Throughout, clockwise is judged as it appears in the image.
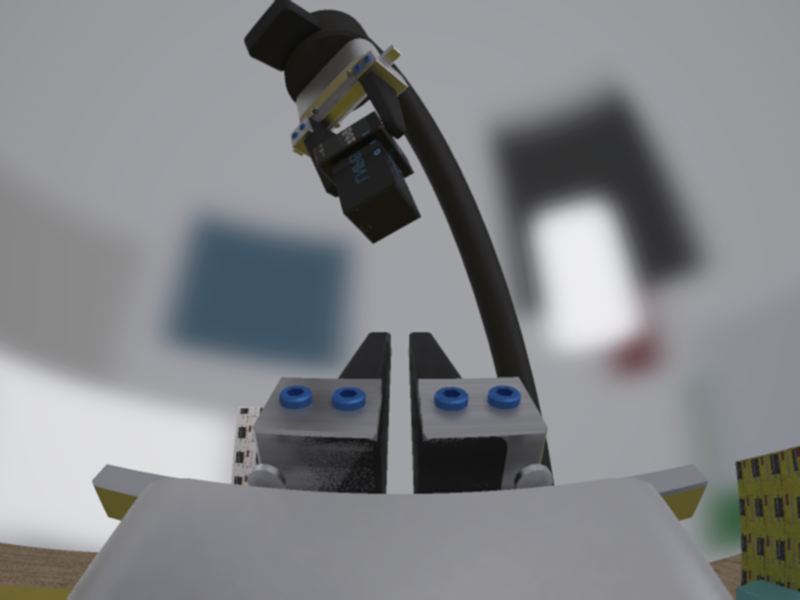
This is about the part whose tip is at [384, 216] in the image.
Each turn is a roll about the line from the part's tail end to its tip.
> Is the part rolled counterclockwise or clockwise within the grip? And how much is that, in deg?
16° clockwise
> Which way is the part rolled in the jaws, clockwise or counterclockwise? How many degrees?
16° clockwise
